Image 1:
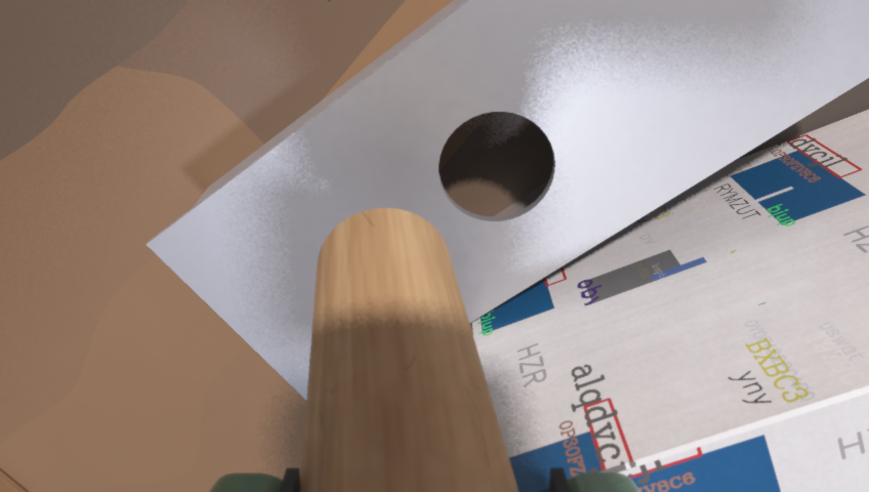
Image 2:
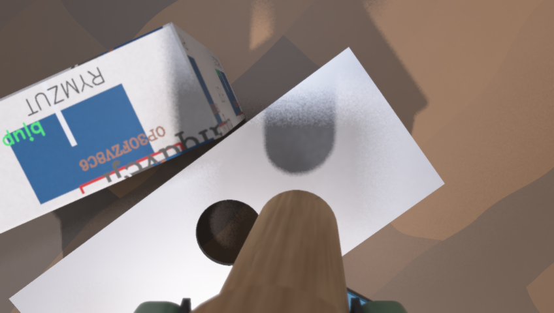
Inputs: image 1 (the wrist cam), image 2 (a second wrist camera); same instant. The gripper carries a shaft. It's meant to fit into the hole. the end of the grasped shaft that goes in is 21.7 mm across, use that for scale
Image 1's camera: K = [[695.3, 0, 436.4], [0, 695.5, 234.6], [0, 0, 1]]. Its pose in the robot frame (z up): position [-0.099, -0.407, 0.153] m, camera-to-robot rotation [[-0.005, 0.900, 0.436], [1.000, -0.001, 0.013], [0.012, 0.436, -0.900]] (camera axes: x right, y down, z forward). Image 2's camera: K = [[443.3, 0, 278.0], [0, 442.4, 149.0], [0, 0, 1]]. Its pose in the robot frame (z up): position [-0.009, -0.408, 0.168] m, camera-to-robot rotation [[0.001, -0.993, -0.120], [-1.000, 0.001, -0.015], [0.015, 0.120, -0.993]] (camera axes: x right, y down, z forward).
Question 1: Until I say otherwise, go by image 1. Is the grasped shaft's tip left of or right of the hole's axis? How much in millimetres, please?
Left, 20.8 mm
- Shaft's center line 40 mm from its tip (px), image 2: (286, 292)
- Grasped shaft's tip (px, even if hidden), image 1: (383, 263)
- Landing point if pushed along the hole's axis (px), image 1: (390, 209)
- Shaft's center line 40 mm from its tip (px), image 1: (401, 428)
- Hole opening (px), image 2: (229, 233)
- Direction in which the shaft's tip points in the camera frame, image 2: [0.09, -0.12, 0.99]
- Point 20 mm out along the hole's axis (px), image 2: (223, 255)
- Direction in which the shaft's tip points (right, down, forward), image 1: [-0.12, -0.43, 0.89]
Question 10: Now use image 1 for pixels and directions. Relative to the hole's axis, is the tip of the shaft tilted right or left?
Left
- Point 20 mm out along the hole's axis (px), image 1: (507, 211)
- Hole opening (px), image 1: (496, 168)
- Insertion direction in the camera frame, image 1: [-0.01, -0.44, 0.90]
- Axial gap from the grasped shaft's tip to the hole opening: 22.0 mm
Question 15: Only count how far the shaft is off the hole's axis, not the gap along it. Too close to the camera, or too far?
Too far.
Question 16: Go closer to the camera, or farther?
Closer.
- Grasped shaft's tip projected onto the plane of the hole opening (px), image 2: (293, 207)
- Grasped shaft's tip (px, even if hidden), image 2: (297, 227)
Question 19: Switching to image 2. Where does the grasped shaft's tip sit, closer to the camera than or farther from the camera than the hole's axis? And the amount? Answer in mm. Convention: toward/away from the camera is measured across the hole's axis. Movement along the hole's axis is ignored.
Closer, 10.1 mm
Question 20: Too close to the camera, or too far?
Too close.
